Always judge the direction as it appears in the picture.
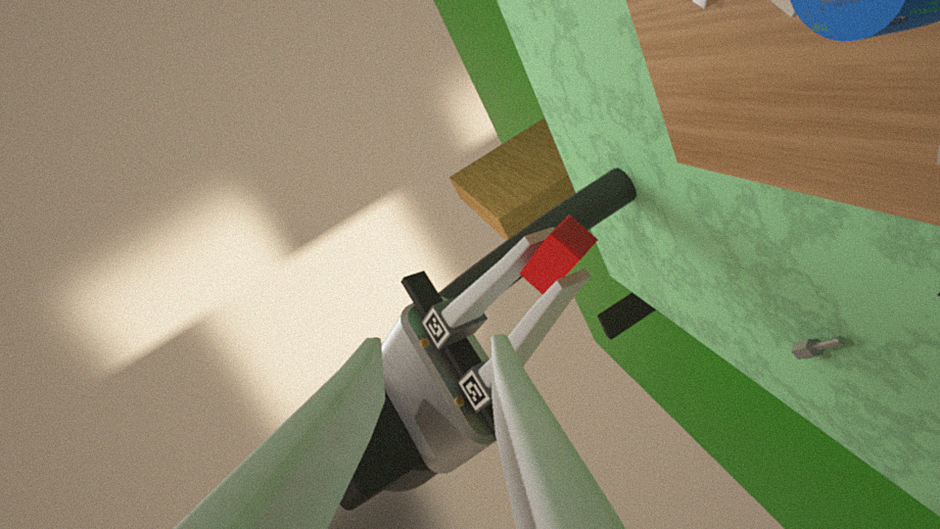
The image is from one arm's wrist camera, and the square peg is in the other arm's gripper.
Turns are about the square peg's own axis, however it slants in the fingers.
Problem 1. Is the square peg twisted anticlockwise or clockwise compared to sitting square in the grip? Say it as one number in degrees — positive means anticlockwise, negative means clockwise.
17

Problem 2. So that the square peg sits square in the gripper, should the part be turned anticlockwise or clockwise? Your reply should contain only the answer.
clockwise
